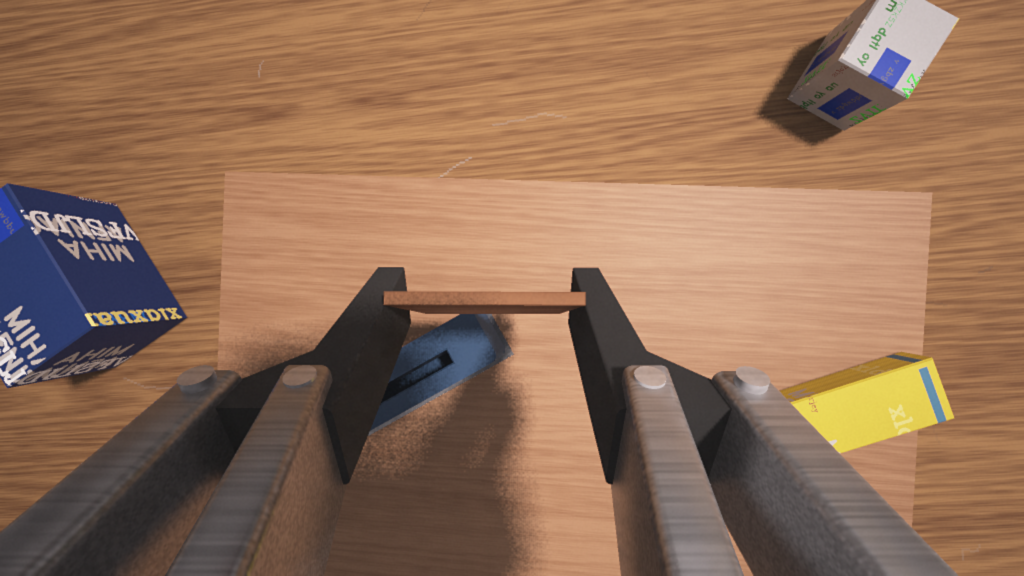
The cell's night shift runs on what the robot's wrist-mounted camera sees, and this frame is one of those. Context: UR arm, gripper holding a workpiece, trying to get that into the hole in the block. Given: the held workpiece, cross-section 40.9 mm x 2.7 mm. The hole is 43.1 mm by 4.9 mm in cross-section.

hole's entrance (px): (394, 387)
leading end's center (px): (492, 309)
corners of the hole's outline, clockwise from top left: (338, 410), (445, 349), (452, 362), (344, 423)
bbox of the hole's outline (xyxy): [338, 349, 452, 423]
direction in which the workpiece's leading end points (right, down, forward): [-0.01, 0.10, 0.99]
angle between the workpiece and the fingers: 34°
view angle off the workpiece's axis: 4°
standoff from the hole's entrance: 11.4 mm
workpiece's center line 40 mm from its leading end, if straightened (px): (462, 305)
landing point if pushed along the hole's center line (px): (497, 310)
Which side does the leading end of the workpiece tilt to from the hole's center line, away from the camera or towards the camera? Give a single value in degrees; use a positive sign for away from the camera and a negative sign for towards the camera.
7
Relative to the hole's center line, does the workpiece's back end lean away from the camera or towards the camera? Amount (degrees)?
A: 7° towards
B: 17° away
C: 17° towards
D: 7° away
A
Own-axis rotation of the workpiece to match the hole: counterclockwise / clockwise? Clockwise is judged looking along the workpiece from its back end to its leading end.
counterclockwise
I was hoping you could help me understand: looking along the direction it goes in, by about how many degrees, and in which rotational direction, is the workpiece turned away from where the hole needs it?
29° clockwise
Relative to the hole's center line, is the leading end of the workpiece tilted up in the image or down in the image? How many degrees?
0°
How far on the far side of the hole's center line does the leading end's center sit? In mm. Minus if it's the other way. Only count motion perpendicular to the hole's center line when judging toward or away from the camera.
-40.8
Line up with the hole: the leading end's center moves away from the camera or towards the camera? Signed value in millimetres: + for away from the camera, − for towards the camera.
40.8
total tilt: 7°
